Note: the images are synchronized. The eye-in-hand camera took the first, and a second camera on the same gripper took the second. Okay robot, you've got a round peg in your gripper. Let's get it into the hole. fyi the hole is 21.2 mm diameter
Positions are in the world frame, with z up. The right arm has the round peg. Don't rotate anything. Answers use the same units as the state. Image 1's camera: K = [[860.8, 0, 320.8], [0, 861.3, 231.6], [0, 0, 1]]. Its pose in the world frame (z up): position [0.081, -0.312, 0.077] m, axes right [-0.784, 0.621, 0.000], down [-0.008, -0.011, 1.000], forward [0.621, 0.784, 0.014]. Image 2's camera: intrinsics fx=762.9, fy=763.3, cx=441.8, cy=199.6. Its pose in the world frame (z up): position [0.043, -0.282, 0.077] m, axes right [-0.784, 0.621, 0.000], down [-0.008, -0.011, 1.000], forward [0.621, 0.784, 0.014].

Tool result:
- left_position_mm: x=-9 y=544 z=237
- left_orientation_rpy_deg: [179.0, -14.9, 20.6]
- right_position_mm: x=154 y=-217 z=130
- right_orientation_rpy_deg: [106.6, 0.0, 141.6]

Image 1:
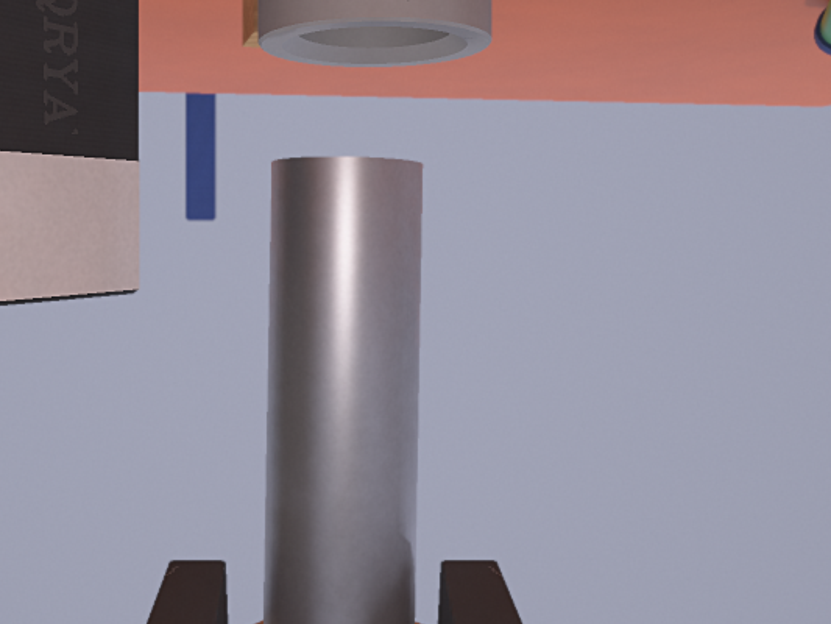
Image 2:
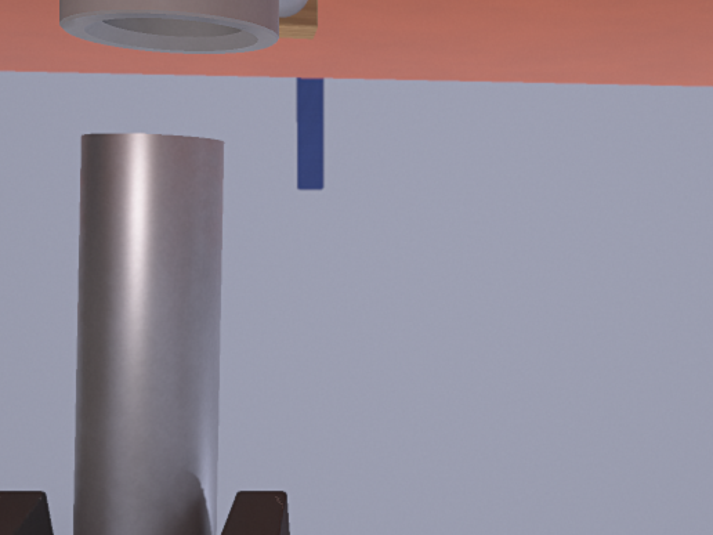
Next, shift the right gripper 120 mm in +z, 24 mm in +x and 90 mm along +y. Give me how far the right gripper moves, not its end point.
x=24 y=90 z=120
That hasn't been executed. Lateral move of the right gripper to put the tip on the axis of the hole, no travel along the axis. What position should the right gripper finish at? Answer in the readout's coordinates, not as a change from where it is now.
x=150 y=-216 z=130
